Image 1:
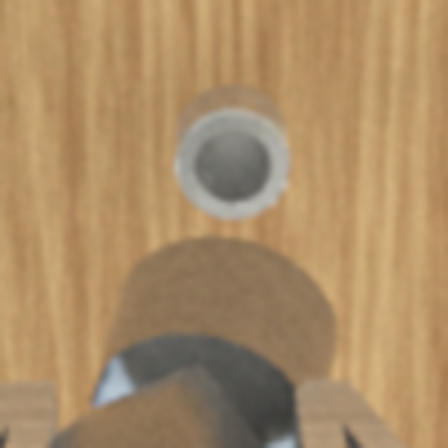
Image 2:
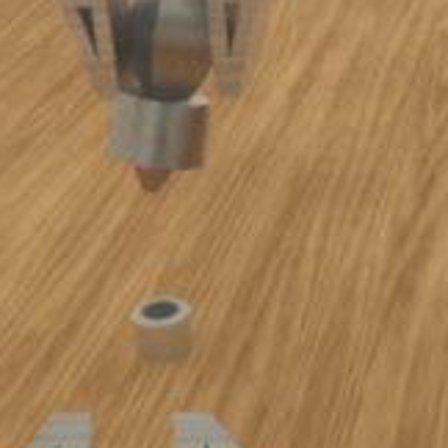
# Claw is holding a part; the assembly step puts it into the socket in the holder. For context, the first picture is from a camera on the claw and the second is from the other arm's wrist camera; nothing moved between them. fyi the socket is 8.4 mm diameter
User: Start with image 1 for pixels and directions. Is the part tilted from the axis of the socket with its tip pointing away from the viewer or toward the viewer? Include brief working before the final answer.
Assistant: Tip at (238, 284)
20 mm back along its center line: (200, 420)
If it were straight, that would be at (245, 377)
The difference has a component of 44.5 px away from the viewer
At about 10.59 px/mm, that's 44.5 / 10.59 = 4.2 mm
Its back end leans asin(4.2 / 20) = 12° that way, so its tip points toward the viewer
Final answer: Toward
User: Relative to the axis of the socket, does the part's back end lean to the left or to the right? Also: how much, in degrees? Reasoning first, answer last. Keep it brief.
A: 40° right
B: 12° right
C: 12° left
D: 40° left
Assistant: Tip at (238, 284)
20 mm back along its center line: (200, 420)
If it were straight, that would be at (245, 377)
The difference has a component of 49.1 px to the left
At about 11.8 px/mm, that's 49.1 / 11.8 = 4.2 mm
Its back end leans asin(4.2 / 20) = 12° that way, so its tip points to the right
Final answer: C
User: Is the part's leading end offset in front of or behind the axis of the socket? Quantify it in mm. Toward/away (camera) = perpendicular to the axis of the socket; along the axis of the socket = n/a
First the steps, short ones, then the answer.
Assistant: Image 1: tip at (238, 284), socket at (233, 166)
Image 2: tip at (150, 190), socket at (160, 310)
Let g be the gap along the axis, d the offset away from image 1's camera, and s the offset to the right in image 1
s ≈ -0.4 mm
In image 1 it looks 11.1 mm out along the axis: 0.33 g + 0.94 d = 11.1
In image 2 it looks 25.1 mm out along the axis: 0.88 g + 0.46 d + 0.13 s = 25.1
Solving: g = 27.4 mm, d = 2.2 mm
Final answer: Behind, 2.2 mm
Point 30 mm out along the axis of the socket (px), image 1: (242, 272)
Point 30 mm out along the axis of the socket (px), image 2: (144, 183)
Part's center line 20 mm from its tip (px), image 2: (163, 95)
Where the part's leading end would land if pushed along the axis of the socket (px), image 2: (164, 305)
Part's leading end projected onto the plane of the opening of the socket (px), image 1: (231, 187)
